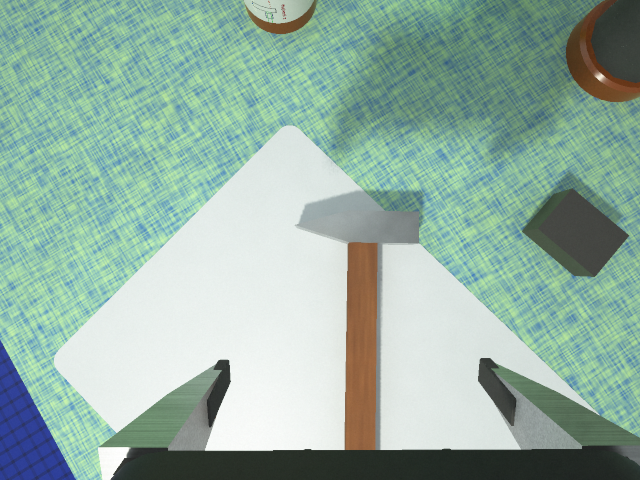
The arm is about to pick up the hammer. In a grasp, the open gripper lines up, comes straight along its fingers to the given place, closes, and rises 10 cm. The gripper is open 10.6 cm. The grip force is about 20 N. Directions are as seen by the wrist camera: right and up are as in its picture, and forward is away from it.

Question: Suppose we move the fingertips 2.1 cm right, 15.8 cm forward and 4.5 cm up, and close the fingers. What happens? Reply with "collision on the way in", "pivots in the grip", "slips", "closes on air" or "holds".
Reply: holds

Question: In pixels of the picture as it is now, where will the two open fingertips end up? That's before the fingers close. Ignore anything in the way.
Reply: (299, 252) and (421, 251)

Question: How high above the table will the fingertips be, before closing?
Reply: 0.8 cm
